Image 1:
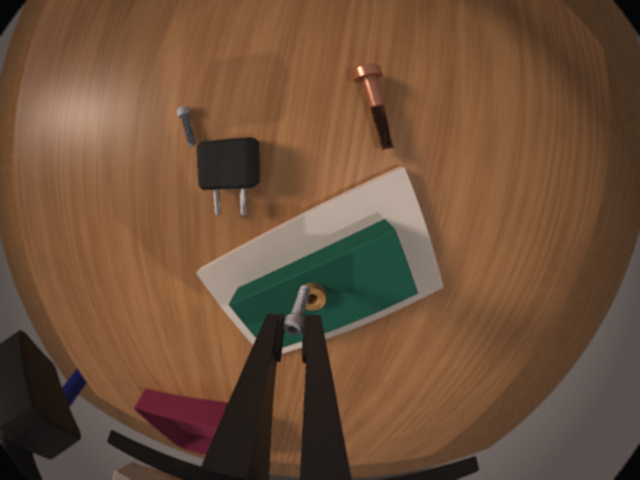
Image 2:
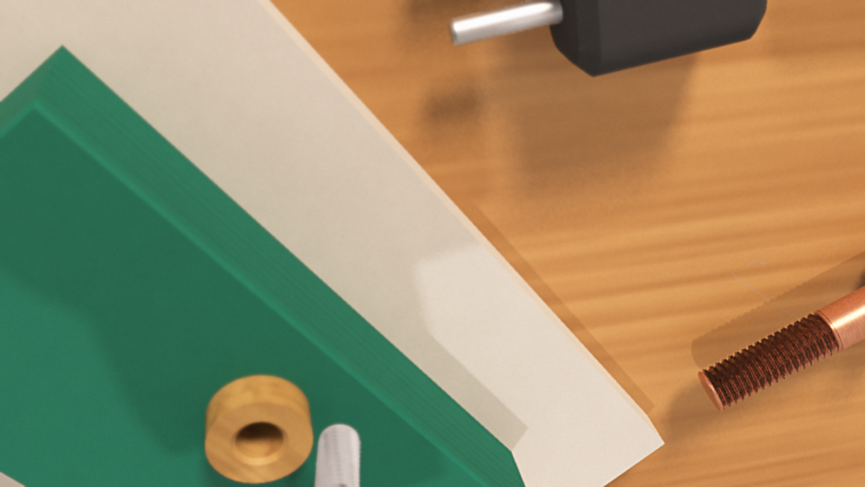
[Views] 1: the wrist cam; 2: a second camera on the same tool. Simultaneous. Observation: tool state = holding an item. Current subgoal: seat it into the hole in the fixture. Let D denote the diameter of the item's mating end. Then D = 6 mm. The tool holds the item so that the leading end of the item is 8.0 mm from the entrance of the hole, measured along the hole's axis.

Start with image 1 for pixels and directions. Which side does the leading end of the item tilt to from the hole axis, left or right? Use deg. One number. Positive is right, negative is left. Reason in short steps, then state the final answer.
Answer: Leading end at (305, 289)
20 mm back along its center line: (297, 314)
If it were straight, that would be at (303, 311)
The difference has a component of 5.8 px left
At about 2.11 px/mm, that's 5.8 / 2.11 = 2.7 mm
Its back end leans asin(2.7 / 20) = 8° that way, so its leading end points right
So: 8
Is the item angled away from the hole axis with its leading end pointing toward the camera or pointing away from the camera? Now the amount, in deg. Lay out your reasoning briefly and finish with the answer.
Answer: Leading end at (305, 289)
20 mm back along its center line: (297, 314)
If it were straight, that would be at (303, 311)
The difference has a component of 4.1 px away from the camera
At about 1.63 px/mm, that's 4.1 / 1.63 = 2.5 mm
Its back end leans asin(2.5 / 20) = 7° that way, so its leading end points toward the camera
So: toward, 7°
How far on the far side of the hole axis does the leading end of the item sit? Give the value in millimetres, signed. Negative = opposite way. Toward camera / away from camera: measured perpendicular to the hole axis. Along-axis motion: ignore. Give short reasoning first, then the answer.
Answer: Image 1: leading end at (305, 289), hole at (312, 299)
Image 2: leading end at (339, 440), hole at (259, 443)
Let g be the gap along the axis, d the offset away from image 1's camera, and s the offset to the right in image 1
s ≈ -4.3 mm
In image 1 it looks -5.5 mm out along the axis: 0.57 g + 0.82 d + 0.02 s = -5.5
In image 2 it looks 11.3 mm across the axis (right is positive): -0.99 d + 0.16 s = 11.3
Solving: g = 7.9 mm, d = -12.1 mm
So: -12.1
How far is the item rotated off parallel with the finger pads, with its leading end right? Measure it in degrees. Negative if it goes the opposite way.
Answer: 8
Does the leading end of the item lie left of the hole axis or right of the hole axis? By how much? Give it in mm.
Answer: left, 4.3 mm
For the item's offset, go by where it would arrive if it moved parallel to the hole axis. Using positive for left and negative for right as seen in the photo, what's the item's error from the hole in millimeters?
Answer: +4.3 mm
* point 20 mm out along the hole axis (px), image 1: (311, 321)
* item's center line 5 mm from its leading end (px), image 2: (338, 462)
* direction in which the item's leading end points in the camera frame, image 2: [-0.06, -0.39, 0.92]
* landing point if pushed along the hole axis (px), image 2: (333, 405)
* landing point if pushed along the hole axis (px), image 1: (306, 281)
